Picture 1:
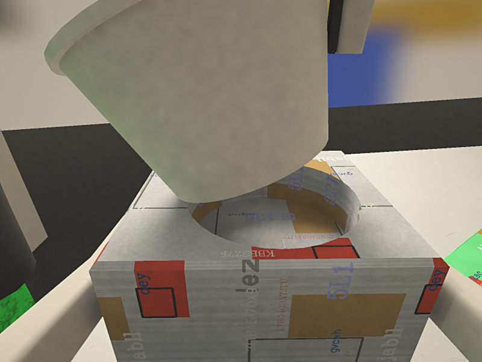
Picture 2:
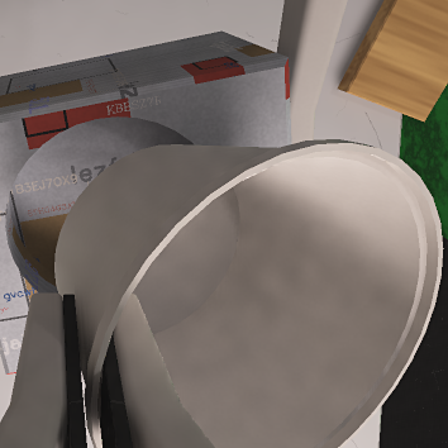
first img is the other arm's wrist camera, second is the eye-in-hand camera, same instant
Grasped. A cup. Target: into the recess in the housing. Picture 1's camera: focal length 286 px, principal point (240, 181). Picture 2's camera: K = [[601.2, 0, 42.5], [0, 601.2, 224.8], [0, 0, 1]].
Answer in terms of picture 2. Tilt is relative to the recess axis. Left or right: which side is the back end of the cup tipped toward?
Right
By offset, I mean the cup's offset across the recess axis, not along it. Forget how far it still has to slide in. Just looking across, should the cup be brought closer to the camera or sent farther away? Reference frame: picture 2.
closer
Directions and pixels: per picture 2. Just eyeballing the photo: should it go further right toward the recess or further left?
It should go further left.
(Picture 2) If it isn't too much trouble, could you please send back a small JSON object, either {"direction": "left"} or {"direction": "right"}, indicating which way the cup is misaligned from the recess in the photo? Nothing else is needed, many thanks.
{"direction": "right"}
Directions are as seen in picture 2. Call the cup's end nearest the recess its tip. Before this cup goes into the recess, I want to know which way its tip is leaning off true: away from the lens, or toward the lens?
Toward the lens
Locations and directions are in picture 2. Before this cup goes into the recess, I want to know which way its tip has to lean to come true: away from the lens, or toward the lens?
Away from the lens
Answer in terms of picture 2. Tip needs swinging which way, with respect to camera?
Away from the camera.
